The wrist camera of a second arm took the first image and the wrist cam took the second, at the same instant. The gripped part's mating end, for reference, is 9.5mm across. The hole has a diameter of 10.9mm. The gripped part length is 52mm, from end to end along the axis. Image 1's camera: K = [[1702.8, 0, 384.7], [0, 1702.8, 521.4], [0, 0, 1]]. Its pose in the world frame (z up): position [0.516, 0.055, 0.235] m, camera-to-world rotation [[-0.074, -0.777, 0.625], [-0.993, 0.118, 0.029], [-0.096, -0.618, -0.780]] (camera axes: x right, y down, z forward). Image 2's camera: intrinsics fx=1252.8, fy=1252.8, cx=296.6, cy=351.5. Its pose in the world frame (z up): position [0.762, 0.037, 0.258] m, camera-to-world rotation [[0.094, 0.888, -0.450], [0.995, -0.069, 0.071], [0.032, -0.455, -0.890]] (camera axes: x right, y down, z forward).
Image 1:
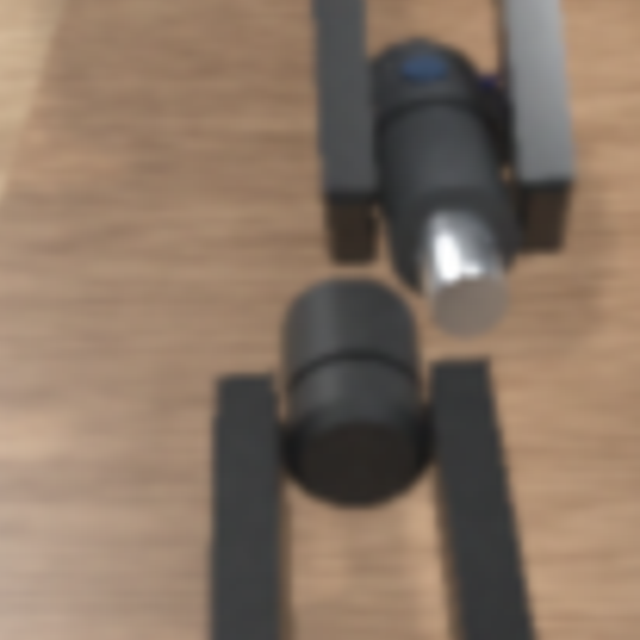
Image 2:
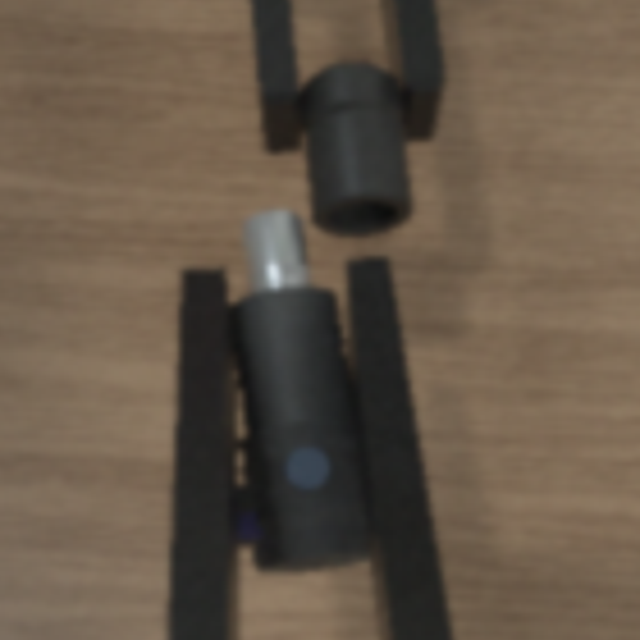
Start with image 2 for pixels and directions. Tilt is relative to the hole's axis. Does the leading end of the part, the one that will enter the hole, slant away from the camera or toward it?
toward
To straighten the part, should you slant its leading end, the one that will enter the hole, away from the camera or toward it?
away
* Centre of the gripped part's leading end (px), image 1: [469, 305]
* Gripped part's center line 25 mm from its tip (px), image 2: [293, 379]
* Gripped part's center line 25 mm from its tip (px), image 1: [441, 196]
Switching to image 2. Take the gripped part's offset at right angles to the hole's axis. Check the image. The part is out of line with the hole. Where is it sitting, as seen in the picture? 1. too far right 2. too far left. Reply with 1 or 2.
2
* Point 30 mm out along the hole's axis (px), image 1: [338, 193]
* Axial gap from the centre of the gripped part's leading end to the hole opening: 0.4 mm
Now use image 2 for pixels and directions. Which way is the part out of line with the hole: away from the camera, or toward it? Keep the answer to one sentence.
It is out of line toward the camera.
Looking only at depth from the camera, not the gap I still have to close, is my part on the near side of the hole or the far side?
It's on the near side.
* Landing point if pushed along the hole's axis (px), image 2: [271, 220]
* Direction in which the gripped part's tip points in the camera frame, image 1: [0.10, 0.65, -0.76]
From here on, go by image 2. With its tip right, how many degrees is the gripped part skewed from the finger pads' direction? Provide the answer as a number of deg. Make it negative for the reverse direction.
-4
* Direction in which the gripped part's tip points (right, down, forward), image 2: [-0.14, -0.95, 0.28]
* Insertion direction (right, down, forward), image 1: [0.06, 0.68, -0.73]
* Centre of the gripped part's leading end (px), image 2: [271, 222]
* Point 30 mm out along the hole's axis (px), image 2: [384, 403]
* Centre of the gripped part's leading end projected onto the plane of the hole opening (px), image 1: [470, 307]
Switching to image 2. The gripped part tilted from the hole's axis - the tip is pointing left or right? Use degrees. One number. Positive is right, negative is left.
-3
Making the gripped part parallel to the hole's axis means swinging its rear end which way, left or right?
Left
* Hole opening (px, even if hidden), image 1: [348, 331]
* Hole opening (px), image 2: [363, 217]
